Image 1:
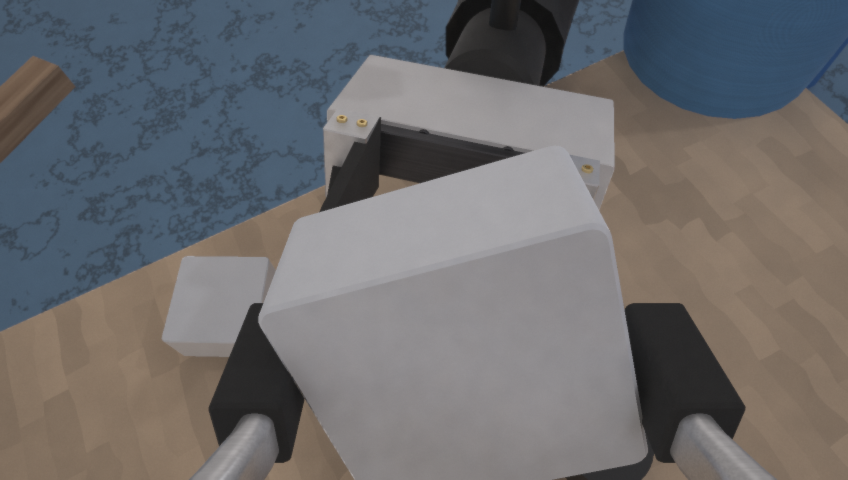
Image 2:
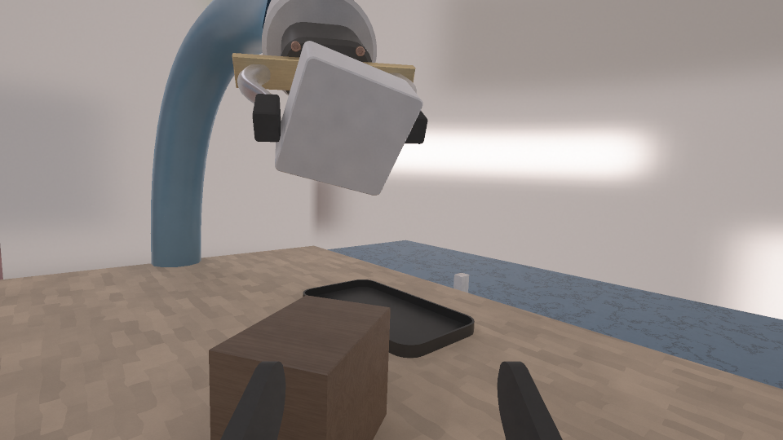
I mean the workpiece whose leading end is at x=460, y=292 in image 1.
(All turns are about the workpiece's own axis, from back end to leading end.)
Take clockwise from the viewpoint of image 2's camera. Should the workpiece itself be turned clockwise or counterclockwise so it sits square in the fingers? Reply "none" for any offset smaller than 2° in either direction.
counterclockwise

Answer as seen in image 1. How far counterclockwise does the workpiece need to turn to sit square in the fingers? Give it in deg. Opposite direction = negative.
-18

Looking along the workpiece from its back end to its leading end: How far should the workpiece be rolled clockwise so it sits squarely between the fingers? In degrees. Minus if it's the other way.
18
